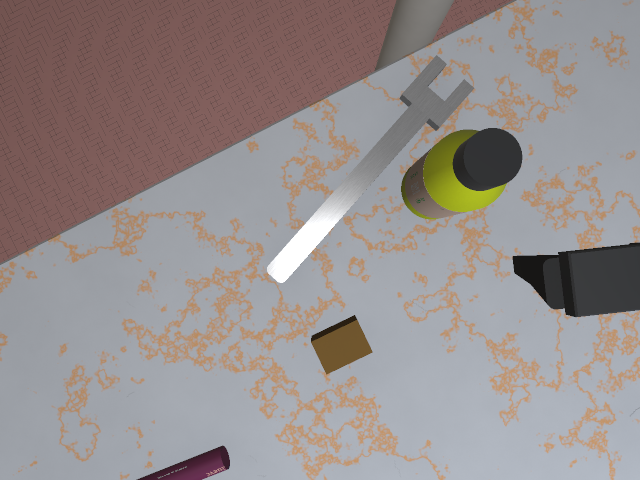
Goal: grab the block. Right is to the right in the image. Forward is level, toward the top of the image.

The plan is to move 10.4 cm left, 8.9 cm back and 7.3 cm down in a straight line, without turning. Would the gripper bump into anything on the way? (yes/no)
no
